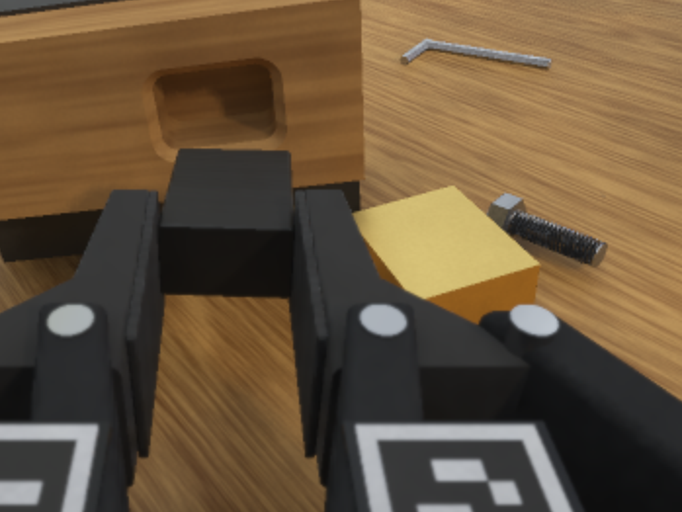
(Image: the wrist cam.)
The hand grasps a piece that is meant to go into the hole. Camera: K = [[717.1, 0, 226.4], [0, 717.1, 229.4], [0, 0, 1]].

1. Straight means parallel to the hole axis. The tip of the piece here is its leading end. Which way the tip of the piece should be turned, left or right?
It should be turned to the left.

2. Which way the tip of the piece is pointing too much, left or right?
It points too much to the right.

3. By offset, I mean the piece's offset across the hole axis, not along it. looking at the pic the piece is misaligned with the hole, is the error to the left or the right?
to the right

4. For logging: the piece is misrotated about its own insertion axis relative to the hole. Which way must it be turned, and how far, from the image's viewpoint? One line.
counterclockwise 7 degrees

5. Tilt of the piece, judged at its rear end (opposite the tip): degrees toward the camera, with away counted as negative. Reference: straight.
5°

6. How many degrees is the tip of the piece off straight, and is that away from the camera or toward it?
5°, away from the camera

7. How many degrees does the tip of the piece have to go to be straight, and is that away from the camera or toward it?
5°, toward the camera
